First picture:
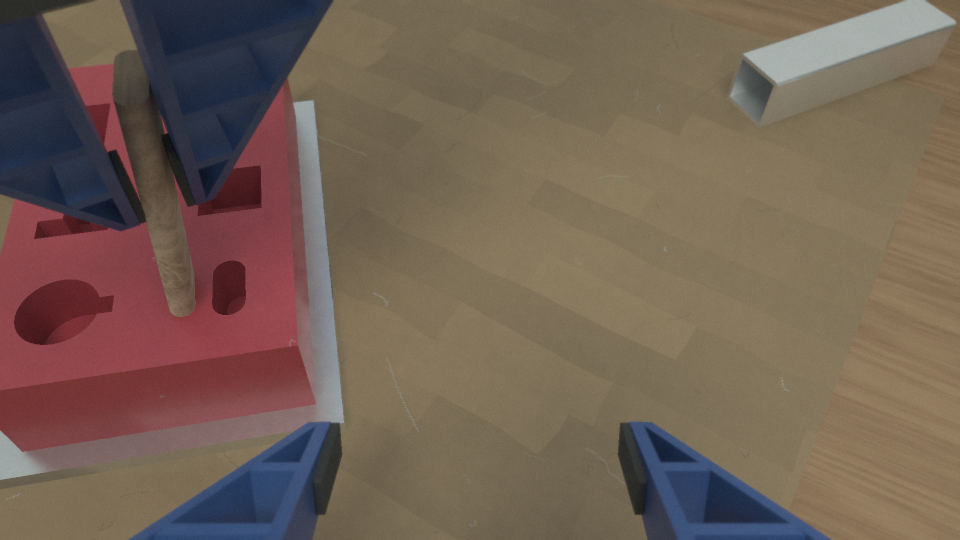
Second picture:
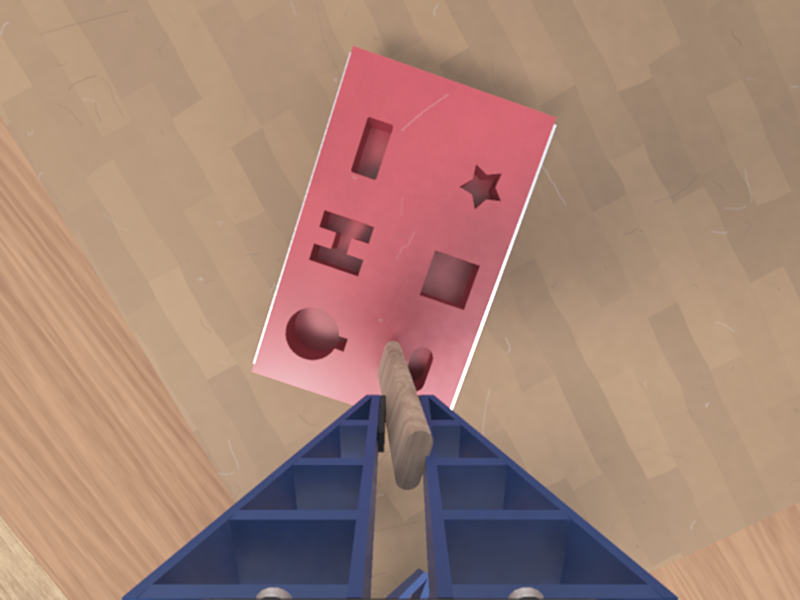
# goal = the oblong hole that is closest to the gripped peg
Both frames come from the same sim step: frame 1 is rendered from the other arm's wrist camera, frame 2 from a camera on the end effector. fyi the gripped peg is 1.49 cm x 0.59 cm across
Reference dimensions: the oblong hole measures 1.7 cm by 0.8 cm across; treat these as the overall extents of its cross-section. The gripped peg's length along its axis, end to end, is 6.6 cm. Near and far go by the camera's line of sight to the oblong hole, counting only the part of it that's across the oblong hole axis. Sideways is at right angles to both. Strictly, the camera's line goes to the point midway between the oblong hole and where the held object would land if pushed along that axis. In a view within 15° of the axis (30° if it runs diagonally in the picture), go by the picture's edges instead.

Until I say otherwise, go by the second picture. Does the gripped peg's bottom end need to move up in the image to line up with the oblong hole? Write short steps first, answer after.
Leading end at (389, 360), oblong hole at (418, 369)
Gap along the axis ≈ 0.9 mm
Pushed straight in, it lands at (389, 360)
Its miss has a component of 9.5 px up in the image
Scale that way ≈ 2.73 px/mm
Offset = 9.5 / 2.73 = 3.5 mm
So: no
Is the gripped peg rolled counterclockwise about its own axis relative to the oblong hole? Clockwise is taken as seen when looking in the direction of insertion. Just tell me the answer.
yes
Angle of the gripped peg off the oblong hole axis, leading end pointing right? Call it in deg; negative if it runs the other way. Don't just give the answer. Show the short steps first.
Leading end at (389, 360)
50 mm back along its center line: (405, 427)
If it were straight, that would be at (382, 408)
The difference has a component of 23.3 px right
At about 3.94 px/mm, that's 23.3 / 3.94 = 5.9 mm
Its back end leans asin(5.9 / 50) = 7° that way, so its leading end points left
So: -7
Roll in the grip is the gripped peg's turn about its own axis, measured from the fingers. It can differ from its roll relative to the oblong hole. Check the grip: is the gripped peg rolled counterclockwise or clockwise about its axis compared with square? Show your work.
Across its leading end, its midline runs from (381, 358) to (397, 362)
Square in the fingers, that would run from (380, 360) to (397, 360)
So it's rolled about 17° clockwise
So: clockwise
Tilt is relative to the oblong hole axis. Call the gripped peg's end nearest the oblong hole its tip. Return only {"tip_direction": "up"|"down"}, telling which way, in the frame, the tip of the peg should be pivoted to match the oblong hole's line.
{"tip_direction": "down"}
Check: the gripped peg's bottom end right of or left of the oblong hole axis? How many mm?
left, 10.3 mm
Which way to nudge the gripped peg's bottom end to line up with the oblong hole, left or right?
right
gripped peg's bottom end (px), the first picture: (182, 291)
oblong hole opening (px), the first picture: (229, 287)
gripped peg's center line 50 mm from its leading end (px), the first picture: (146, 141)
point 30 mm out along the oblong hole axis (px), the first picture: (195, 202)
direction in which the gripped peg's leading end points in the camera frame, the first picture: [-0.17, 0.59, 0.79]
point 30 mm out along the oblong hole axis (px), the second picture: (420, 396)
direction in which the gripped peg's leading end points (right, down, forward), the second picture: [-0.11, -0.22, 0.97]
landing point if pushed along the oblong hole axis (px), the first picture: (183, 293)
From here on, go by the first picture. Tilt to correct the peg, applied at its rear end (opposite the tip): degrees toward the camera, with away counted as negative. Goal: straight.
-6°
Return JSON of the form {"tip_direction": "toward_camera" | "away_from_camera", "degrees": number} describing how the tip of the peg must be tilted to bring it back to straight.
{"tip_direction": "toward_camera", "degrees": 6}
